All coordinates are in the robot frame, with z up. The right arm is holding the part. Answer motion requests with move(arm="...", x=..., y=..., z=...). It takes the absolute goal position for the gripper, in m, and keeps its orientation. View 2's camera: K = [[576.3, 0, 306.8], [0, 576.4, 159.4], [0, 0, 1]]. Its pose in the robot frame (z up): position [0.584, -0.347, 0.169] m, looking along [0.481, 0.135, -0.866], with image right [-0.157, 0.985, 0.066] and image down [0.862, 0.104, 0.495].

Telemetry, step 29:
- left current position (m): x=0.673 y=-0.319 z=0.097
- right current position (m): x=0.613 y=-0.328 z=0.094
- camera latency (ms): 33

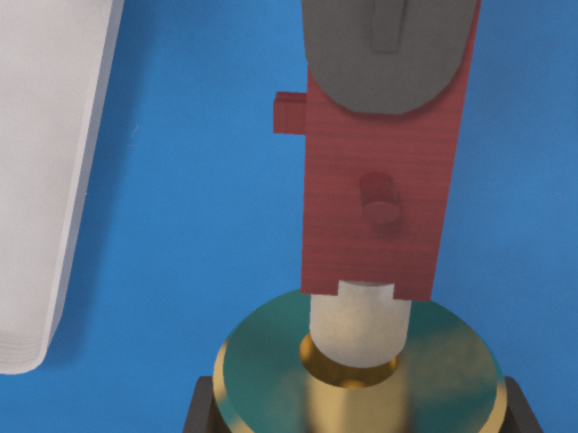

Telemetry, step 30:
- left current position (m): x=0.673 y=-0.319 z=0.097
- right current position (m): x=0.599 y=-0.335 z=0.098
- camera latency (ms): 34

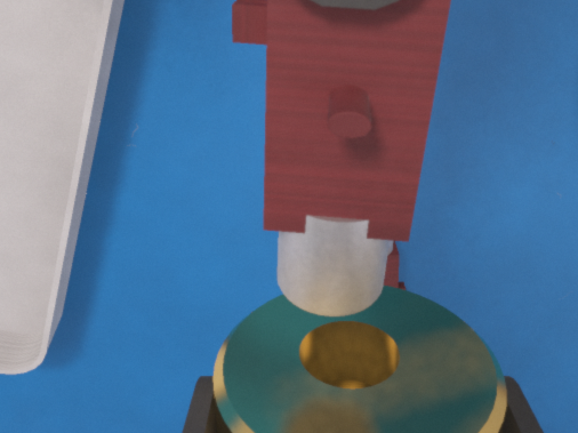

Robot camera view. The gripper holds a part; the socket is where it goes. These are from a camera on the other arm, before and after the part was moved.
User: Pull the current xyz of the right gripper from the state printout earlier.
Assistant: x=0.599 y=-0.335 z=0.098

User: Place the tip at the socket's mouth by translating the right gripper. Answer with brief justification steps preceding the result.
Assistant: Now at x=0.599 y=-0.335 z=0.098
Move by x=0.015 y=0.006 z=0.000
x: 0.599 + 0.015 = 0.614
y: -0.335 + 0.006 = -0.329
z: 0.098 + 0.000 = 0.098
Answer: move(arm="right", x=0.614, y=-0.329, z=0.098)

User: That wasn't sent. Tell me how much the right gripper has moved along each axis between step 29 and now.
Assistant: x=-0.014 y=-0.007 z=0.004
